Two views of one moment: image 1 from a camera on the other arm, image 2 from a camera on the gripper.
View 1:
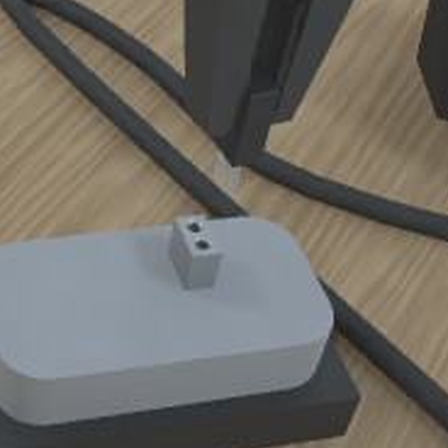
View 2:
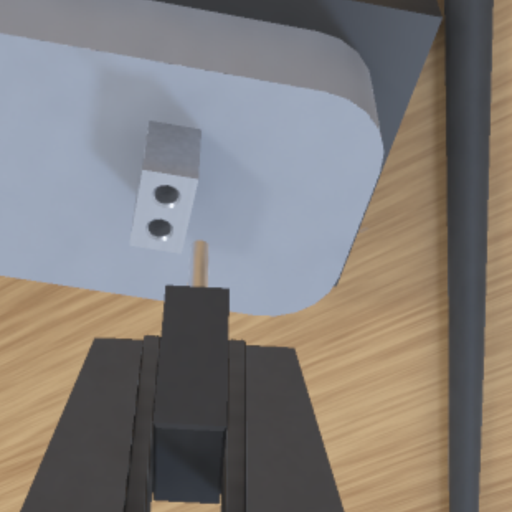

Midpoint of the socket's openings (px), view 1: [198, 235]
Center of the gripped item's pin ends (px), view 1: [223, 182]
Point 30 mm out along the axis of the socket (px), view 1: [227, 116]
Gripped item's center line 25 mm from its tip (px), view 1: [250, 78]
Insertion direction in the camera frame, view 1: [-0.10, 0.66, 0.74]
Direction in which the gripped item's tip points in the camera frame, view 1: [-0.10, 0.66, 0.74]
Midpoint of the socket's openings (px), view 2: [162, 213]
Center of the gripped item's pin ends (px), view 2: [199, 265]
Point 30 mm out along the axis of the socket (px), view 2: [141, 417]
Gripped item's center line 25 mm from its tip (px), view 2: [188, 459]
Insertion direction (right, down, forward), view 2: [0.04, -0.68, 0.73]
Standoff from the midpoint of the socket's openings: 11 mm
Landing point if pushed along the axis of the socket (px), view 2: [202, 200]
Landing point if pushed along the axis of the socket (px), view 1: [213, 223]
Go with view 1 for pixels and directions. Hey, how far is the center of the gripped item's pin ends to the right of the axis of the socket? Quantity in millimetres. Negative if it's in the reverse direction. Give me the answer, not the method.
2
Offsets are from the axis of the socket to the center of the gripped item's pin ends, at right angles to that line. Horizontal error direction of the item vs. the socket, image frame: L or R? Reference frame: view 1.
R
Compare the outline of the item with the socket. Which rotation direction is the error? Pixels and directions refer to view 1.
Counterclockwise
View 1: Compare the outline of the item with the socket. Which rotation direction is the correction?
Clockwise
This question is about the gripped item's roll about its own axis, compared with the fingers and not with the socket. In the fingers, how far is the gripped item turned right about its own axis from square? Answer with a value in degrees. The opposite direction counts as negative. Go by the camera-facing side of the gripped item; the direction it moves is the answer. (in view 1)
0
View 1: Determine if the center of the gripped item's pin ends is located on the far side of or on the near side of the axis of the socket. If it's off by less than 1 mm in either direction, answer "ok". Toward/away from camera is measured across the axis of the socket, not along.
Far side
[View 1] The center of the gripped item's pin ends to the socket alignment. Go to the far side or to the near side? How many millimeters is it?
Near side, 5 mm
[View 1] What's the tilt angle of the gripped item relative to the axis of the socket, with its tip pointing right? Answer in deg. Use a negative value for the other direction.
0
